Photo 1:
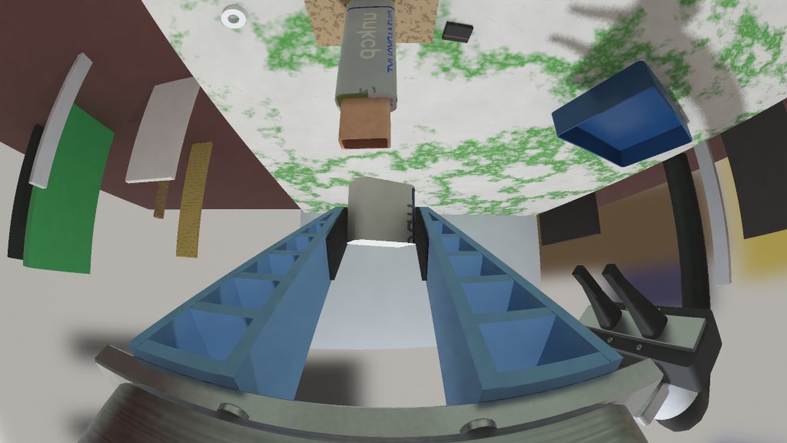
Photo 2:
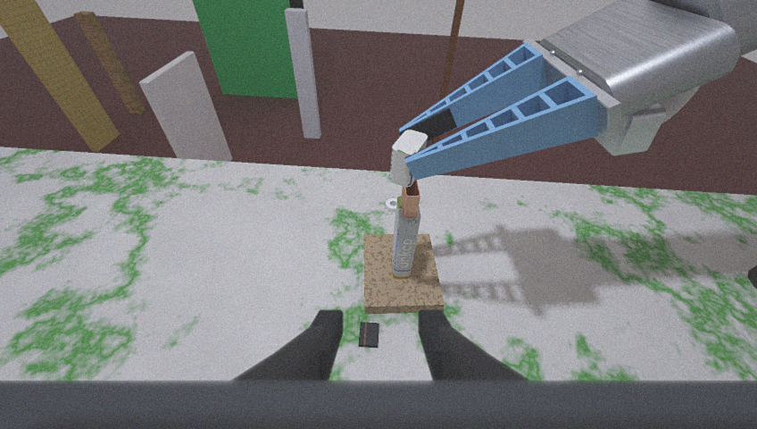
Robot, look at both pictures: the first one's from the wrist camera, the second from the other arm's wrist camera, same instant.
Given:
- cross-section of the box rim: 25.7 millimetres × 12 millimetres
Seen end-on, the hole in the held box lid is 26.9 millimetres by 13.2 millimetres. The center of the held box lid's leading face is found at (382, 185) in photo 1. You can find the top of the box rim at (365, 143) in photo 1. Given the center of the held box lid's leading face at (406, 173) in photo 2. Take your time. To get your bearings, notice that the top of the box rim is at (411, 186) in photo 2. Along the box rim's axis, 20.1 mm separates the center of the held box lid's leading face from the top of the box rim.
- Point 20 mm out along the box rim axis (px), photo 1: (364, 181)
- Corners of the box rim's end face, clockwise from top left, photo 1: (337, 139), (390, 137), (390, 148), (341, 149)
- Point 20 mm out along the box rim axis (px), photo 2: (414, 167)
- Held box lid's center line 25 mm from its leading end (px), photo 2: (409, 146)
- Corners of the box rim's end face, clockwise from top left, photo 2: (402, 177), (416, 177), (420, 196), (406, 196)
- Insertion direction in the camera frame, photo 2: [-0.04, 0.72, 0.69]
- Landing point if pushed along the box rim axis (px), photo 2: (403, 193)
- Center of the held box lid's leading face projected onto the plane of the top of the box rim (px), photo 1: (382, 149)

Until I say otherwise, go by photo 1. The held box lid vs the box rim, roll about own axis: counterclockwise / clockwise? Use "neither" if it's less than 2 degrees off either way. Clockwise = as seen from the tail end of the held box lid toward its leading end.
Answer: Clockwise

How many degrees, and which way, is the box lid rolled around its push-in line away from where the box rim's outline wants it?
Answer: 28° clockwise.

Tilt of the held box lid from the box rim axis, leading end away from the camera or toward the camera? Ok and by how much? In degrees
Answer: Away, 1 degree

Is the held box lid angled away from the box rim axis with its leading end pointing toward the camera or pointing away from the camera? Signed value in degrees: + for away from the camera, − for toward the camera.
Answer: 1

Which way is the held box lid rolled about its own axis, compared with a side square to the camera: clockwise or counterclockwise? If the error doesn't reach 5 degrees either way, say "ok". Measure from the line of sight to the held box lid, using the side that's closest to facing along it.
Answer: Clockwise

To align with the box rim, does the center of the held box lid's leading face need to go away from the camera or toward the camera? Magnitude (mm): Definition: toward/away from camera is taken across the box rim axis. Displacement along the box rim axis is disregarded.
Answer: Toward, 7 mm

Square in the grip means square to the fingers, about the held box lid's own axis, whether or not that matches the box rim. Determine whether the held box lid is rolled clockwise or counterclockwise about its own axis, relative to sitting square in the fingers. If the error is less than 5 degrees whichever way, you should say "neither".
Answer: Clockwise

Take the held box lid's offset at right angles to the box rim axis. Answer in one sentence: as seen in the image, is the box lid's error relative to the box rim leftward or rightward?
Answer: Its error is rightward.

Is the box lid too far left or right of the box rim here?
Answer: right
